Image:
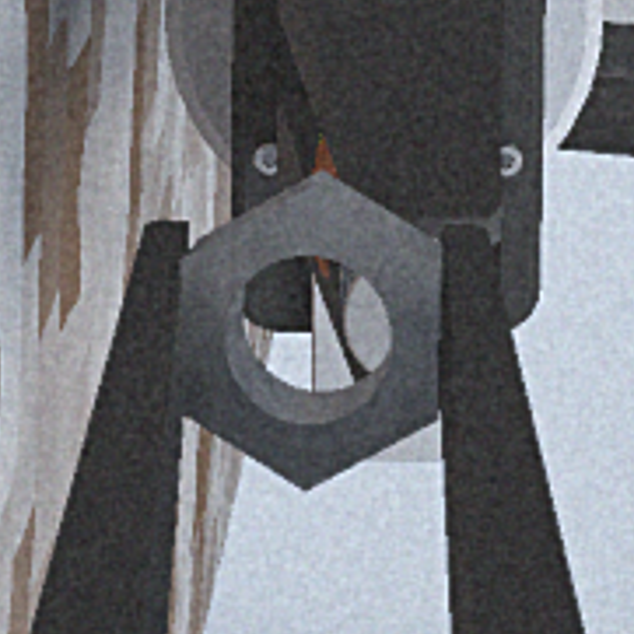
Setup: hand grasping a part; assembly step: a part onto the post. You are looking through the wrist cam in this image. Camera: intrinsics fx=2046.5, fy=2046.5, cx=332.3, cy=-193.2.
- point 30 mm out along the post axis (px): [427, 402]
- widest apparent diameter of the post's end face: 135 px
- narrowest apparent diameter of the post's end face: 133 px
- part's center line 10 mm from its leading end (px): [308, 339]
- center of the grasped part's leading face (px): [320, 311]
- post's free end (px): [410, 317]

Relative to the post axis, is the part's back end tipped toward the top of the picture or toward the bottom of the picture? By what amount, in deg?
0°
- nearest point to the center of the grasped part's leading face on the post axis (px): [417, 355]
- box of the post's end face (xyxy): [343, 250, 476, 385]

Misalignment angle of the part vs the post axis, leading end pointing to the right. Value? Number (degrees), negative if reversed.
5

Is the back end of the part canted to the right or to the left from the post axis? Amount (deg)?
5° left
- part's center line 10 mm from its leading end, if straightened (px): [319, 338]

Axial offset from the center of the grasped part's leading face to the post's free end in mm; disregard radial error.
Hard to tell from nearly end-on: about 1 to 20 mm. A look from the side would help.

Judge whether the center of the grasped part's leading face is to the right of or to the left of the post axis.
left

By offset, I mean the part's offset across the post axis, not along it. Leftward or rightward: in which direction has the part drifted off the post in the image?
Leftward

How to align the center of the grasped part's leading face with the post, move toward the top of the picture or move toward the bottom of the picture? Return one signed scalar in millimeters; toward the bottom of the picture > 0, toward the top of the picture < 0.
3

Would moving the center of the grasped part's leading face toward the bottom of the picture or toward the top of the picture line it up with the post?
down
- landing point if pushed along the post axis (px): [320, 277]
